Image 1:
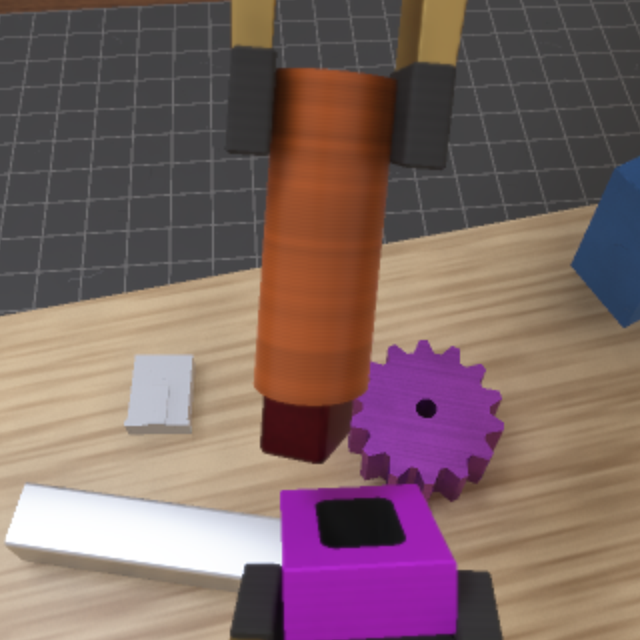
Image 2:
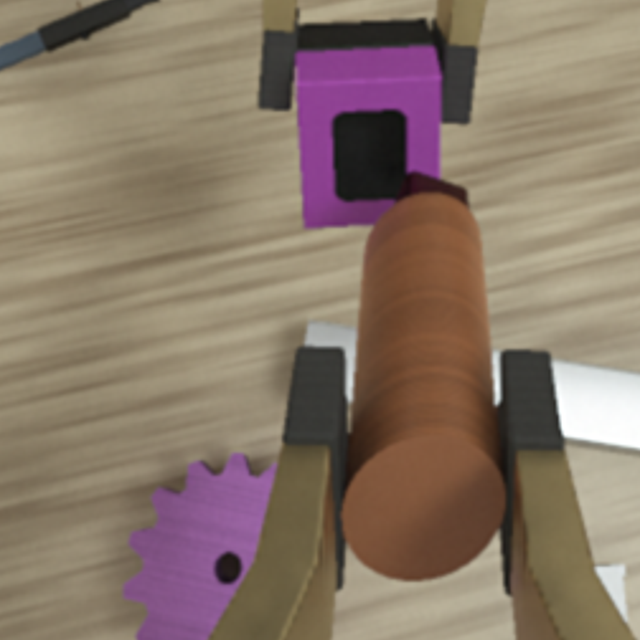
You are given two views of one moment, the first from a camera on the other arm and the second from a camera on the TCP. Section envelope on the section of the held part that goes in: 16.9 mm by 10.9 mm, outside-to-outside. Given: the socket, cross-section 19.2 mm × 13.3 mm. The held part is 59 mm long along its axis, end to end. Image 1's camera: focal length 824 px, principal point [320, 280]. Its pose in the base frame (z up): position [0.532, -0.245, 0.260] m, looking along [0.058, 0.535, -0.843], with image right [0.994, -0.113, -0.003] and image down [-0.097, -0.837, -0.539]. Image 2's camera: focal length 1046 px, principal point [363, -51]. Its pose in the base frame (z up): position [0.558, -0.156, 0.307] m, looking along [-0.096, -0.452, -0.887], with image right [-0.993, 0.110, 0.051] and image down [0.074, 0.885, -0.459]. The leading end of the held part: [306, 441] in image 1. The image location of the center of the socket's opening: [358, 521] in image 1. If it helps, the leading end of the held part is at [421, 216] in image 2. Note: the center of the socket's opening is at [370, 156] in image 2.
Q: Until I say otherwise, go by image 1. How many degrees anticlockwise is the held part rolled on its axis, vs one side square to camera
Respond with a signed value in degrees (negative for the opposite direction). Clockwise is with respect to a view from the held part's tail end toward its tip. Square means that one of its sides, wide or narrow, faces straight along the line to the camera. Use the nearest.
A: -17
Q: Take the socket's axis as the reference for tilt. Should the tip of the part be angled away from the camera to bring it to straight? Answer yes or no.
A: no
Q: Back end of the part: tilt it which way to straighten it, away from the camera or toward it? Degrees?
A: Away from the camera, 3°
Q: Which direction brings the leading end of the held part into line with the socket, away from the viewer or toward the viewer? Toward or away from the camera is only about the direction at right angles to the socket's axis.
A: Toward
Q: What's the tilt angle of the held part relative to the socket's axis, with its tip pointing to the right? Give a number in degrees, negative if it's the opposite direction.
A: -6
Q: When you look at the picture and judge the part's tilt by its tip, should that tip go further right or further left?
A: The tip should go further right.
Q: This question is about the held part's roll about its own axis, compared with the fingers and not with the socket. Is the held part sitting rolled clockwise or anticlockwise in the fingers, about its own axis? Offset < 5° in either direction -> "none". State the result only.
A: Clockwise
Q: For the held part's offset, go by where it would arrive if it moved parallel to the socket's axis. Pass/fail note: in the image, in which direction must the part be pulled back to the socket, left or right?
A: Right
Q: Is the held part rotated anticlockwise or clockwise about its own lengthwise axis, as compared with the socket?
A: Clockwise
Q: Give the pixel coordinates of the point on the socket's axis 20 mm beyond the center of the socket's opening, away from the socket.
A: [355, 400]
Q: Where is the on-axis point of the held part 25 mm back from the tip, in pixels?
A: [319, 293]
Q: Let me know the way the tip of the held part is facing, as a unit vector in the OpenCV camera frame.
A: [-0.08, 0.98, 0.18]
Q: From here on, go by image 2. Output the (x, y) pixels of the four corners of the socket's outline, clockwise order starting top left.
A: [331, 111], [407, 108], [408, 198], [334, 202]
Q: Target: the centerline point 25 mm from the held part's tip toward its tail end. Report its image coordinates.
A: [422, 315]
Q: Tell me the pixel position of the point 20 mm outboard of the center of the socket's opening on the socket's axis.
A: [378, 228]
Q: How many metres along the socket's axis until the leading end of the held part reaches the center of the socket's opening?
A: 0.0122 m
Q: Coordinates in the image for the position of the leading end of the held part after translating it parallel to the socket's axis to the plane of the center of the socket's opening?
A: [414, 173]
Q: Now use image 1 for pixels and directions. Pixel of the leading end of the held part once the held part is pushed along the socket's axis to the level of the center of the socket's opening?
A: [308, 513]
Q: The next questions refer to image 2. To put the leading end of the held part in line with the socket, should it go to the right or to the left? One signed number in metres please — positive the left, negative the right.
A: +0.0074
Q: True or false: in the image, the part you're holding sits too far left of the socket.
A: False
